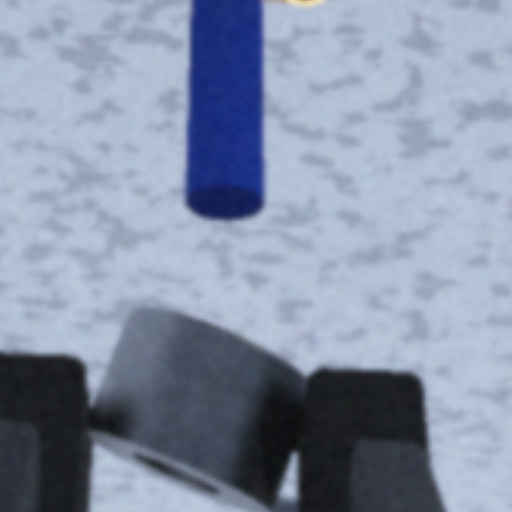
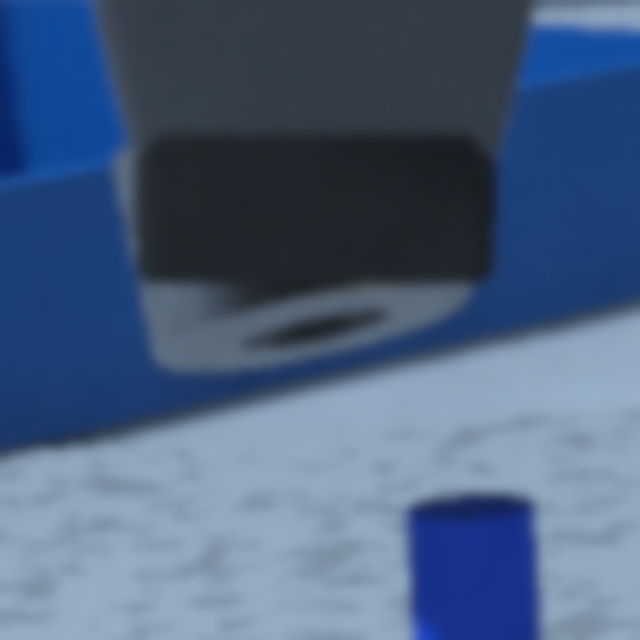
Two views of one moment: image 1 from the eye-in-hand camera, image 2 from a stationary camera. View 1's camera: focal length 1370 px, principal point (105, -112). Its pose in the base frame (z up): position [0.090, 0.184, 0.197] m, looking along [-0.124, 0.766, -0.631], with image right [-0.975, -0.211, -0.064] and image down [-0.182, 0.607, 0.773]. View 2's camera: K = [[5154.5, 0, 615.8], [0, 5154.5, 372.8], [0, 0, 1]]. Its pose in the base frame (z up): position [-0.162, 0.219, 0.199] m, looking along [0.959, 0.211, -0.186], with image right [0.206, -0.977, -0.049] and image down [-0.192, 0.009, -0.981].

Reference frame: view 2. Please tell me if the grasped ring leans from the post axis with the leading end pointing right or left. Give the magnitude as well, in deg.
9 deg right

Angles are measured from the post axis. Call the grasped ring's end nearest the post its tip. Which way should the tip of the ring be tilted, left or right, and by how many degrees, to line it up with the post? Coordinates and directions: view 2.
Left, 9 degrees

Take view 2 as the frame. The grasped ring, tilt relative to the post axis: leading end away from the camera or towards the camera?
towards

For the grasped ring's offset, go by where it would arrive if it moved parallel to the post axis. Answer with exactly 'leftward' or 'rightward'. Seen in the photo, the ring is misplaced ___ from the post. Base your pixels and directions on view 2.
leftward
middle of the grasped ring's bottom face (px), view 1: (221, 347)
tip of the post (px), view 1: (224, 203)
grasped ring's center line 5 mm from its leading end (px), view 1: (197, 412)
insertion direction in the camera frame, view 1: [0.06, -0.77, 0.63]
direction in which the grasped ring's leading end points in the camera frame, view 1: [0.38, -0.81, 0.44]
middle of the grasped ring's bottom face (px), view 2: (315, 330)
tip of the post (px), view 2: (470, 506)
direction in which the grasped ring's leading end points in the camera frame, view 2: [0.22, 0.96, -0.15]
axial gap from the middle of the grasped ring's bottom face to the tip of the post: 8.7 mm
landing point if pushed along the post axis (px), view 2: (326, 514)
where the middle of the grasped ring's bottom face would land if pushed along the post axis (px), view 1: (222, 241)
